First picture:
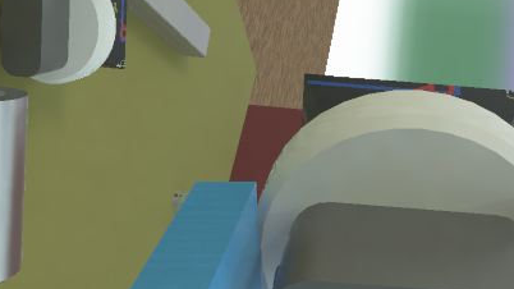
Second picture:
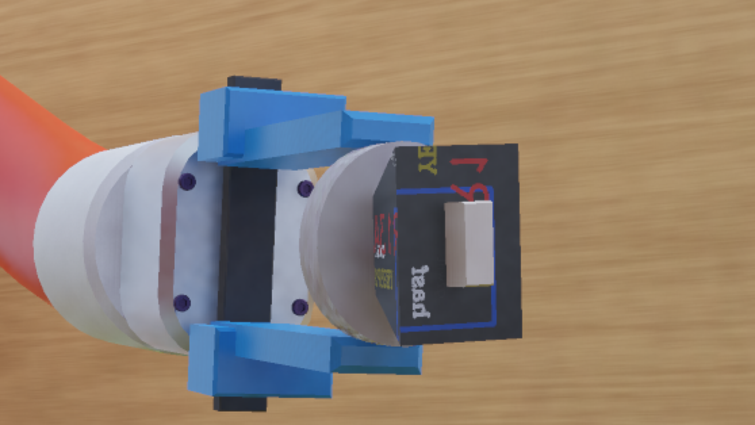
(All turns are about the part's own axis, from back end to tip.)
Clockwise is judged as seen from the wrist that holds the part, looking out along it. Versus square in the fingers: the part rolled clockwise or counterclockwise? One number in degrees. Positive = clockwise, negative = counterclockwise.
4.9

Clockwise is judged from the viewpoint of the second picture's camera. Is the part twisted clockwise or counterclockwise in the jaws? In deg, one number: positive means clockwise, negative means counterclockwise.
-4.9

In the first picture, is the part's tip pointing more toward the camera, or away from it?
Away

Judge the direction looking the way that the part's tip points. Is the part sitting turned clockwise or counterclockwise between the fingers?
Clockwise

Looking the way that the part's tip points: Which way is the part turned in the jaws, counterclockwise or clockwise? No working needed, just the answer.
Clockwise
